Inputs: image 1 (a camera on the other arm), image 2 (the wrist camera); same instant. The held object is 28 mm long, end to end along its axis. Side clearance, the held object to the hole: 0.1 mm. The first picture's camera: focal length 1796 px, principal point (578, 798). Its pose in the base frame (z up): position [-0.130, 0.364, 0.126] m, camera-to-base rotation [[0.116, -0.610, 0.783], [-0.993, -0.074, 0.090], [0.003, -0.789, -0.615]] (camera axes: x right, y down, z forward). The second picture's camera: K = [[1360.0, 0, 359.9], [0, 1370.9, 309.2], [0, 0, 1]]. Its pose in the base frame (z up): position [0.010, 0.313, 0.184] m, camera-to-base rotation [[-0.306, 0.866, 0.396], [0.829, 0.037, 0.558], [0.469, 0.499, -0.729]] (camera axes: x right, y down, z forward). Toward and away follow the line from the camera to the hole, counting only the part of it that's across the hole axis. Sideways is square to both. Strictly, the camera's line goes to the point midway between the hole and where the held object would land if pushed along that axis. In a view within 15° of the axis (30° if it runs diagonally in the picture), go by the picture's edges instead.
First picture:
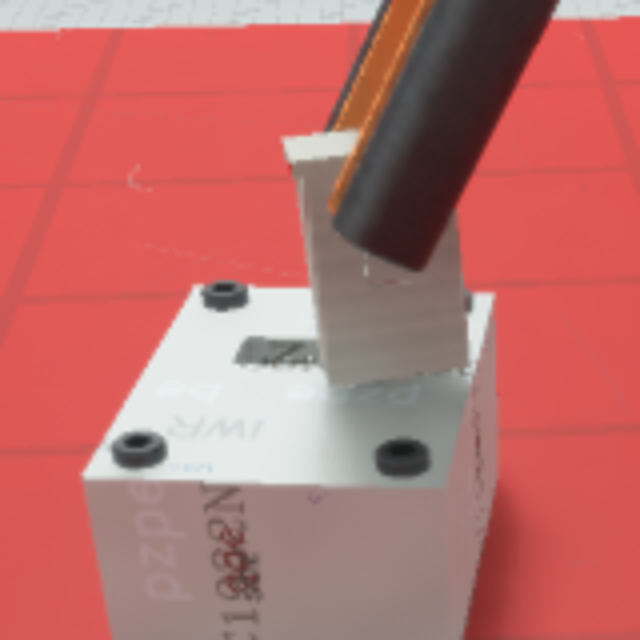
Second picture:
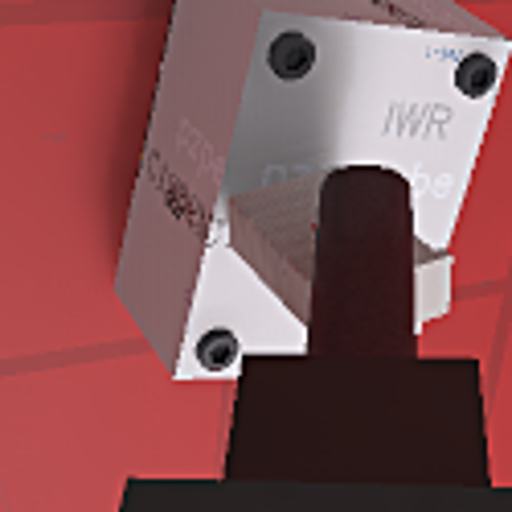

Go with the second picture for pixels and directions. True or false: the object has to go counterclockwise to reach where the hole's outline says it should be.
False.
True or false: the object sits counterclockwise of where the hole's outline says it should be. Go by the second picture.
True.
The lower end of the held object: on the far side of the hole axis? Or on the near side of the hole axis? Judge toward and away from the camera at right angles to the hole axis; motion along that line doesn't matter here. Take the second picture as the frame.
Near side
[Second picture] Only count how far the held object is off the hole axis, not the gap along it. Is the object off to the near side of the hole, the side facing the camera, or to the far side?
near
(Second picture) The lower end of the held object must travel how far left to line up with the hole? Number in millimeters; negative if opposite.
-1
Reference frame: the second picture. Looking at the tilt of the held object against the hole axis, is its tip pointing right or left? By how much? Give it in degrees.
Left, 1.3 deg
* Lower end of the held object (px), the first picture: (396, 366)
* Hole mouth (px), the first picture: (307, 352)
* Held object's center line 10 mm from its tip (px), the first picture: (387, 289)
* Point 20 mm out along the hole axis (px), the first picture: (292, 200)
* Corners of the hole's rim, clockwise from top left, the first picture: (245, 336), (381, 340), (371, 368), (230, 364)
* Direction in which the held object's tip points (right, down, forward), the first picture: [0.05, 0.80, 0.60]
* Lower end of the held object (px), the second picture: (284, 205)
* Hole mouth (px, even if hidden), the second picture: (338, 255)
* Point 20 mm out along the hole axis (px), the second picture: (403, 322)
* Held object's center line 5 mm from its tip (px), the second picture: (301, 222)
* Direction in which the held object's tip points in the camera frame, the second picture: [-0.51, -0.51, 0.69]
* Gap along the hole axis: 3 mm
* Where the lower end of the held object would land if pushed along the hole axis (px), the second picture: (276, 197)
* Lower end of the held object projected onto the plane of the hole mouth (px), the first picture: (397, 385)
